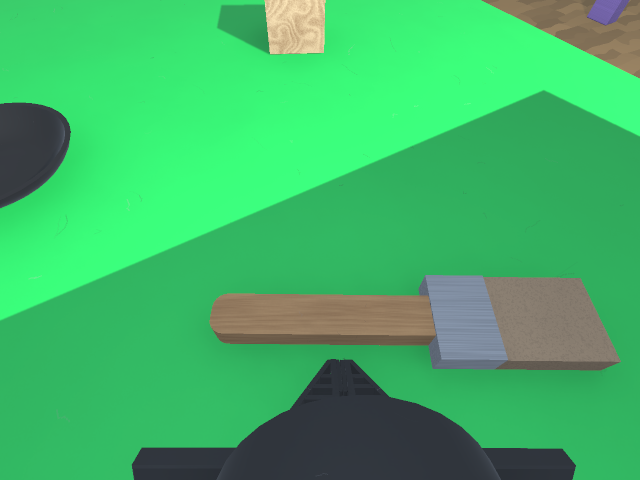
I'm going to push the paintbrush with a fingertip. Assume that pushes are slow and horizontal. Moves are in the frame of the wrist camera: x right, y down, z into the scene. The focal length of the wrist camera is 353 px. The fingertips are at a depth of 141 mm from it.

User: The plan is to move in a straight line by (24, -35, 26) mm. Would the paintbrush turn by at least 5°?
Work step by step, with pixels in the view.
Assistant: The push goes from (339, 364) to (388, 270).
In the view, it goes mostly up.
The center of mass is at (431, 320).
The push's line passes left of the center of mass.
Pushing up, left of the center of mass, turns it clockwise.
Answer: Yes

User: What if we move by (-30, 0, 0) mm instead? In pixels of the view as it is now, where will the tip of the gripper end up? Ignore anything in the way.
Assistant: (263, 364)

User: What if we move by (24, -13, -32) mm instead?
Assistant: (423, 358)

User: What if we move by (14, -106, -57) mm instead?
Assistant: (412, 2)

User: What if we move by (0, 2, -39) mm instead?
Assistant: (347, 417)
